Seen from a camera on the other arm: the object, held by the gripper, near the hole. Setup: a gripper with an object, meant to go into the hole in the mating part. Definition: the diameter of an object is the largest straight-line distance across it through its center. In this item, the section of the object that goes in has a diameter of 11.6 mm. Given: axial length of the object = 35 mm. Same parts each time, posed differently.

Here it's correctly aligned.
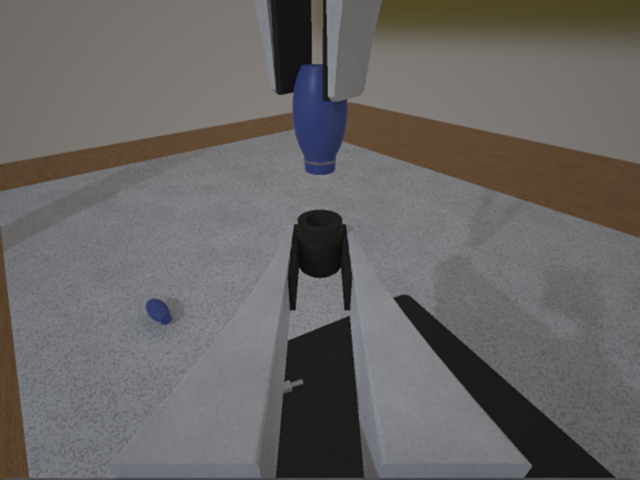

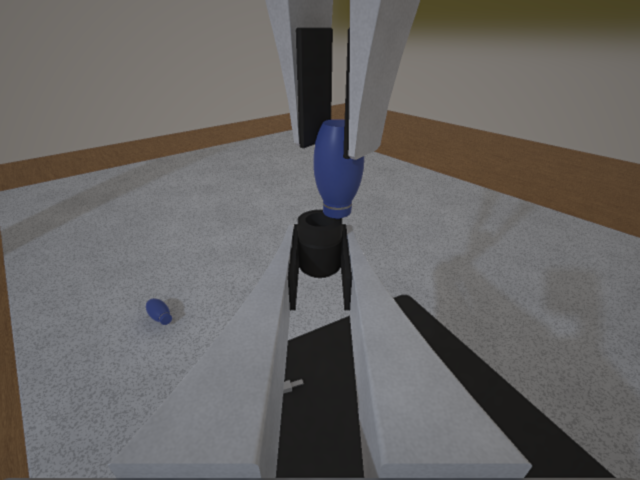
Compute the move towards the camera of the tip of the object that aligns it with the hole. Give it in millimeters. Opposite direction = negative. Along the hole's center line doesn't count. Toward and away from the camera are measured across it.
1.3
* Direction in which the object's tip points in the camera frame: [0.00, 0.85, 0.52]

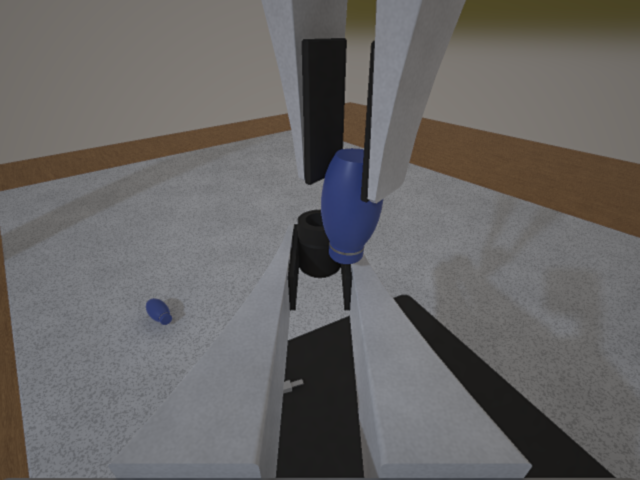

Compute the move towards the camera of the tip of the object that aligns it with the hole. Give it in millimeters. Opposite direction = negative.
-25.7
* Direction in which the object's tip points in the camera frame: [-0.05, 0.83, 0.55]

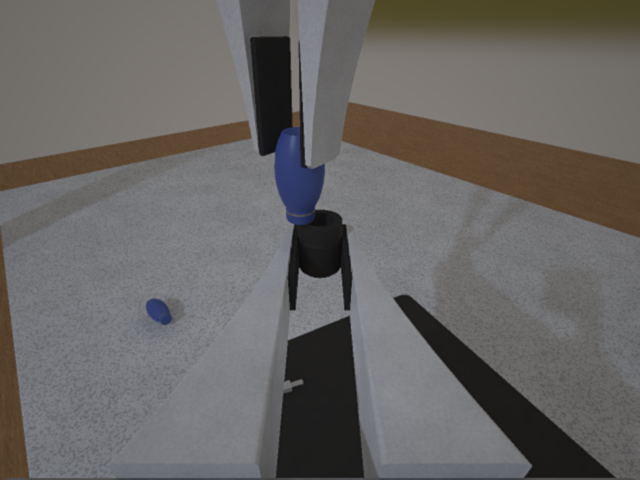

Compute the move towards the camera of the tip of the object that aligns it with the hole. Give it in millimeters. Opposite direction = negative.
0.8
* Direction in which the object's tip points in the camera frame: [-0.01, 0.85, 0.53]
